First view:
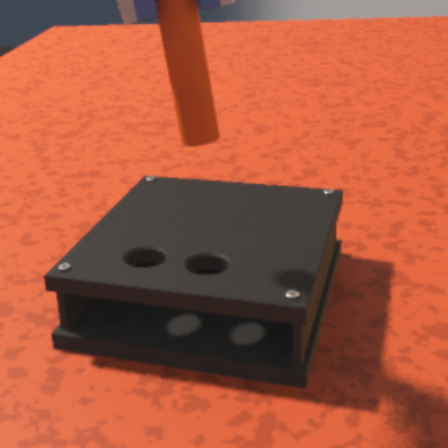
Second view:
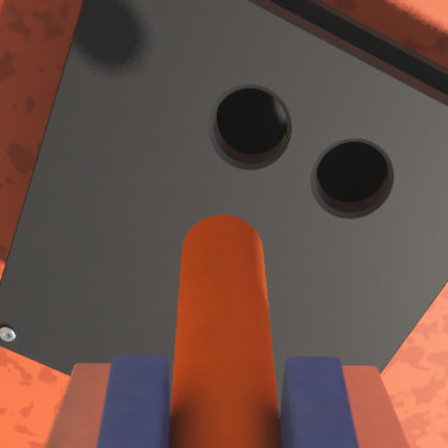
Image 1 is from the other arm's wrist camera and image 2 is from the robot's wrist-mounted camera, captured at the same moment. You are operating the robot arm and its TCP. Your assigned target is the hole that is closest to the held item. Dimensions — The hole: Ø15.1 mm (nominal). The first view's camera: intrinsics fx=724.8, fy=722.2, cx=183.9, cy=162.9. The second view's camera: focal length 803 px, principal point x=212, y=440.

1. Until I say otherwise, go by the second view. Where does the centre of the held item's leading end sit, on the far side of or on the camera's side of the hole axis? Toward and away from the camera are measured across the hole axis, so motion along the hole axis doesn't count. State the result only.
Far side

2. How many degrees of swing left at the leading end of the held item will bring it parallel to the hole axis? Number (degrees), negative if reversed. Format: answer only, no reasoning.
-7

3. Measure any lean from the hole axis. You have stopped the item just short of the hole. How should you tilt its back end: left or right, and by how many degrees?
Left, 7°
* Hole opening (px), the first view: x=207, y=263
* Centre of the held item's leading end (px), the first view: x=200, y=139
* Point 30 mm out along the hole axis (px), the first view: x=204, y=185
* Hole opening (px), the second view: x=249, y=128
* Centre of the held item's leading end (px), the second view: x=222, y=252
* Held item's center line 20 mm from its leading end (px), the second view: x=223, y=317
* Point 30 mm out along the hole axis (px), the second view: x=233, y=185
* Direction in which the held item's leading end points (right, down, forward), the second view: [0.00, -0.64, 0.77]
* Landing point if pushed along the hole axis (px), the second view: x=248, y=155
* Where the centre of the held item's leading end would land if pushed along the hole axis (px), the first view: x=205, y=256

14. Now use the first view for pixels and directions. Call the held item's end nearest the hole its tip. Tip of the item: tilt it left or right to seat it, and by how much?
Left by 7°

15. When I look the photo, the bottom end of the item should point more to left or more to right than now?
left
